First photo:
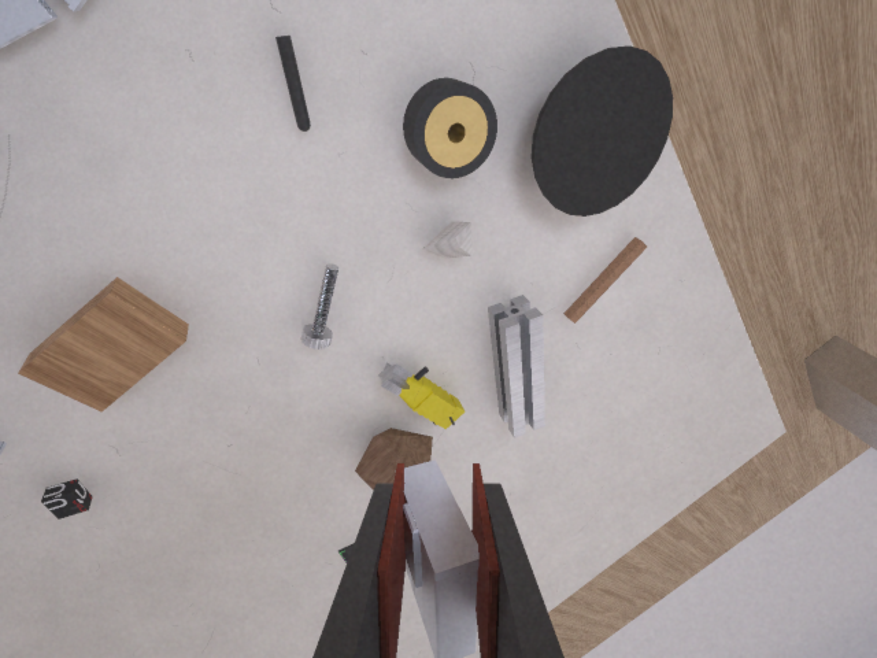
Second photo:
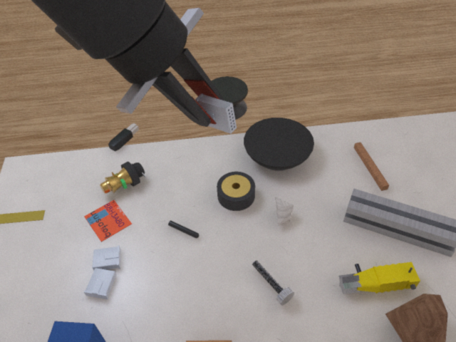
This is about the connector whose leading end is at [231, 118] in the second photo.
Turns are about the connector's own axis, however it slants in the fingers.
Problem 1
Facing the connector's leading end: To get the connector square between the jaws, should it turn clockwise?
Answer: no
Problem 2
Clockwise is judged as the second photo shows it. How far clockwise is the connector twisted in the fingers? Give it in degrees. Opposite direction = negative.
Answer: 19.8
